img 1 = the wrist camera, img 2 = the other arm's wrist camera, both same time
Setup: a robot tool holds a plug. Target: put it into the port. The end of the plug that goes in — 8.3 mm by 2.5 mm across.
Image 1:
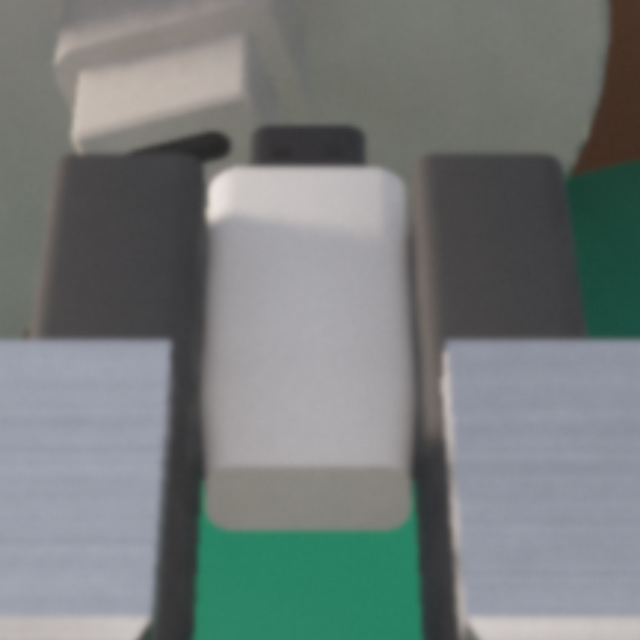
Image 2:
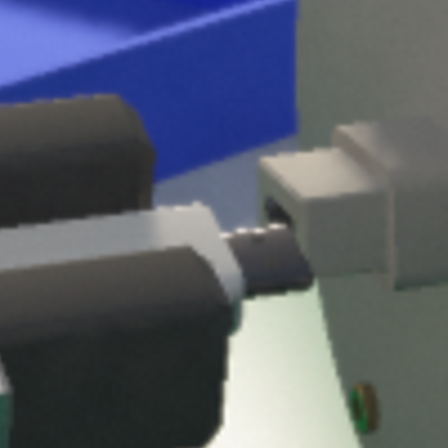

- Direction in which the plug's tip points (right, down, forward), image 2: [0.91, -0.09, 0.39]
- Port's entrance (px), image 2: (279, 218)

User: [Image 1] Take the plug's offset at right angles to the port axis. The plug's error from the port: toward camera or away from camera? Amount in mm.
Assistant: Toward camera, 3.4 mm.

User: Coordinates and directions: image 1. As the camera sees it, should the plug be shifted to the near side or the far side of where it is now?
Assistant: the far side
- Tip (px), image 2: (299, 257)
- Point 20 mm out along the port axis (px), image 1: (161, 347)
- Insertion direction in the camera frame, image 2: [0.91, -0.09, 0.39]
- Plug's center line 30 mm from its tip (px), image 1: (308, 446)
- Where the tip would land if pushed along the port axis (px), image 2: (314, 255)
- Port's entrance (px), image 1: (175, 155)
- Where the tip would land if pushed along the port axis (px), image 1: (308, 124)
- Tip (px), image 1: (308, 136)

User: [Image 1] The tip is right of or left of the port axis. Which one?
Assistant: Right

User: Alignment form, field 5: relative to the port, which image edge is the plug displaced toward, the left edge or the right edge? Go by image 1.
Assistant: Right edge

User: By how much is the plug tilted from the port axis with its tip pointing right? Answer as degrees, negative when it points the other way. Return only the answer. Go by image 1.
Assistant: 0.0
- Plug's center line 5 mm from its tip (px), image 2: (245, 265)

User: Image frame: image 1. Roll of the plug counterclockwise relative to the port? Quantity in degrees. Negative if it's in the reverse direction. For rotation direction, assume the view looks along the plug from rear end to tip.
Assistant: -17.7

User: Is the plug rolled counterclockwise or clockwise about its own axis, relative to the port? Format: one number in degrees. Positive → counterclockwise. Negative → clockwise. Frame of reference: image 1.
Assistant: -17.7
